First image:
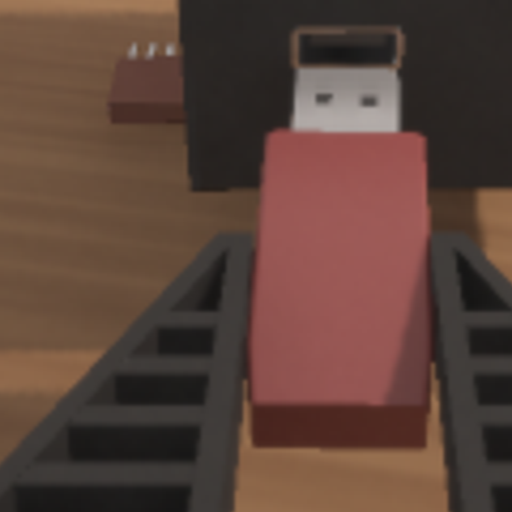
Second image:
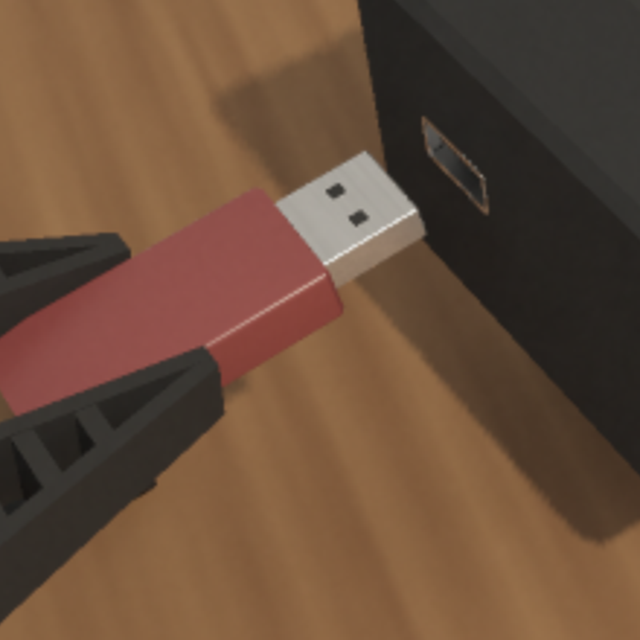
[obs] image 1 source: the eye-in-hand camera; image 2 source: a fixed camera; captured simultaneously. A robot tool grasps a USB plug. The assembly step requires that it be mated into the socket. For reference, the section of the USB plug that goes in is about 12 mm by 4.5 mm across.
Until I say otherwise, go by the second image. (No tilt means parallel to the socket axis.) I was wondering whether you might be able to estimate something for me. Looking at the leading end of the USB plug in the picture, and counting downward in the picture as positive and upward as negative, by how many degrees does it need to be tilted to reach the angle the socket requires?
+5°

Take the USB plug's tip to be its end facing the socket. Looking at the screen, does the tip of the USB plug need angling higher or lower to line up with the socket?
Lower

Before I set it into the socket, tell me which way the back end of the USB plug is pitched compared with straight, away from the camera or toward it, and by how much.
Away from the camera by 7°

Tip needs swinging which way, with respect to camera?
Away from the camera.

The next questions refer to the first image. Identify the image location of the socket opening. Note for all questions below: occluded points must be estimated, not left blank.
[347, 49]

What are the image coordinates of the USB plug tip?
[347, 81]

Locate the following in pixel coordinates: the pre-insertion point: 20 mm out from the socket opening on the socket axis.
[348, 145]

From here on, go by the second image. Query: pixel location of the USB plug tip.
[396, 191]

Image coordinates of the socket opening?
[455, 164]

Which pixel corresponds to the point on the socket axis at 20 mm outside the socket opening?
[295, 241]

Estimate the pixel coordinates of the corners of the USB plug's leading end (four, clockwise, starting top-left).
[366, 149], [418, 208], [428, 235], [376, 175]

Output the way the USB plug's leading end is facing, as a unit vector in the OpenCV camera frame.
[0.79, -0.50, 0.36]

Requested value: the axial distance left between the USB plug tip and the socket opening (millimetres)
7.4

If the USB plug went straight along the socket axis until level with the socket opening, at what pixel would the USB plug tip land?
[454, 164]

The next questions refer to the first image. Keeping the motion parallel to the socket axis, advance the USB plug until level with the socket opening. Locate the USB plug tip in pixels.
[346, 48]

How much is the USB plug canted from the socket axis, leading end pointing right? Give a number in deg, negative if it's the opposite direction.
1
